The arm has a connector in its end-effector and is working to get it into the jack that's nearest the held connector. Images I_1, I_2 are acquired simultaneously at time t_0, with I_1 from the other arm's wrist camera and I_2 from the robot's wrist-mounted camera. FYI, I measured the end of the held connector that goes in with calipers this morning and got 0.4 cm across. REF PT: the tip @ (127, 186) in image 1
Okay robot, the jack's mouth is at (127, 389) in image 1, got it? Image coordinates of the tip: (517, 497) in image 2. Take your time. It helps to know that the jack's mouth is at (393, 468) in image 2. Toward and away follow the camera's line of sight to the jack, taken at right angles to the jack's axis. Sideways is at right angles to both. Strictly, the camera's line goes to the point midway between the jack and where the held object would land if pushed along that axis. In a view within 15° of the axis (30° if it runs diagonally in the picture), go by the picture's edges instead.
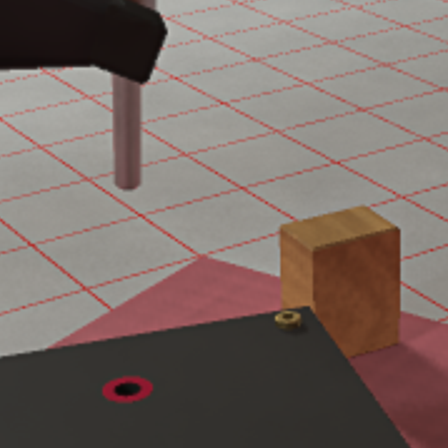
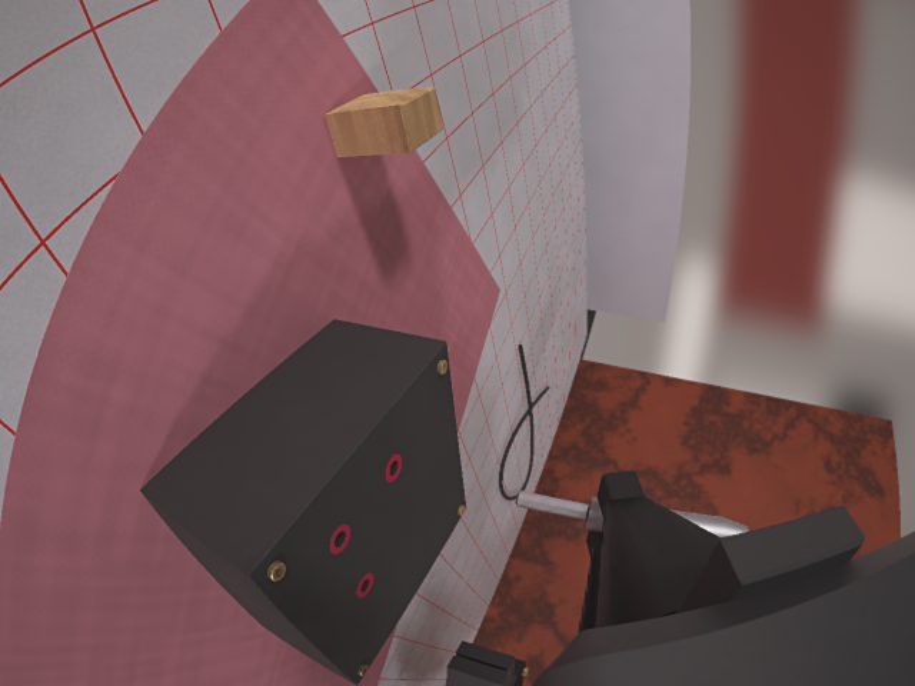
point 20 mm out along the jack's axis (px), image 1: (115, 274)
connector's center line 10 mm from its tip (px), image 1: (126, 120)
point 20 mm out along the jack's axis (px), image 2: (461, 491)
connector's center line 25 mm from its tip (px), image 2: (617, 518)
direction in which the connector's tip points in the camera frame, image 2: [-0.93, -0.14, 0.34]
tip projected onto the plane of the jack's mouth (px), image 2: (399, 460)
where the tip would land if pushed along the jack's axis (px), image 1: (147, 386)
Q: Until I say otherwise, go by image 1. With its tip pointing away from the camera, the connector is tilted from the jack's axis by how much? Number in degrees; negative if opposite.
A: 0
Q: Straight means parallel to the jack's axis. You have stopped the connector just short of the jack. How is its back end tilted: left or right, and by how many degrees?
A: Right, 4°
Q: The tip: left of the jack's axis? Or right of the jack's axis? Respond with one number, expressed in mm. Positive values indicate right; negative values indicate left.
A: 3.1
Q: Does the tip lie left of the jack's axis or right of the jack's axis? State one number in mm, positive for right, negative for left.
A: 3.1
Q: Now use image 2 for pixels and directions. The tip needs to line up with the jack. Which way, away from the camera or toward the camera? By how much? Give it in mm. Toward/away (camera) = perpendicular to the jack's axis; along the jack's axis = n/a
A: toward, 1.9 mm
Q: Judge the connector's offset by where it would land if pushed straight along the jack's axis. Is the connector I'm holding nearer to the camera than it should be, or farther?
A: It's farther than it should be.
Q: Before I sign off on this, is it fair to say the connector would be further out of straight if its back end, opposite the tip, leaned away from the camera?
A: Yes
